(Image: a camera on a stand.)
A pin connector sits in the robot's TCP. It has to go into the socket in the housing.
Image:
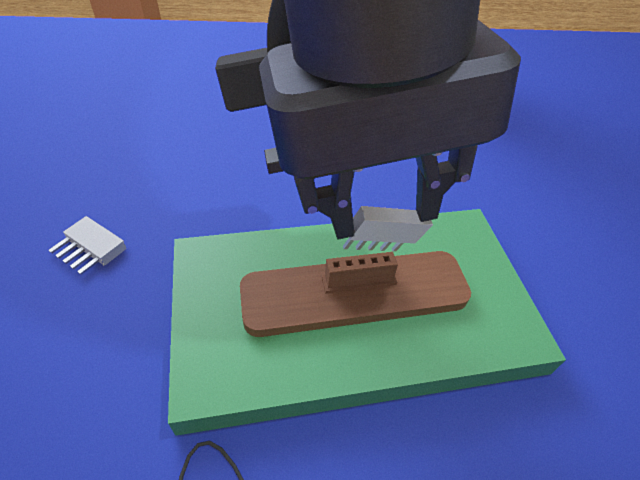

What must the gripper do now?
Tilt the pin connector's top 18 degrees left and 4 degrees away from the camera, pivoting on its lower end. Shift the pin connector 3.1 mm left and 0.9 mm away from the camera. Then push it straight in.
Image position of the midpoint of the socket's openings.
[362, 261]
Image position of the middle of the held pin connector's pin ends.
[370, 248]
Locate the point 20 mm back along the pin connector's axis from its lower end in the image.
[385, 230]
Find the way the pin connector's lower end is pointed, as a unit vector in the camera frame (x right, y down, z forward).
[-0.33, 0.51, 0.80]
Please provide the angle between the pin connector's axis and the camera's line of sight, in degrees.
40
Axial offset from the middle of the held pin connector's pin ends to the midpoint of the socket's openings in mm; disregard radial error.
14.3 mm
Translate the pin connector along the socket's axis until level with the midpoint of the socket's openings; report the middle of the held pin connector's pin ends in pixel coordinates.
[366, 263]
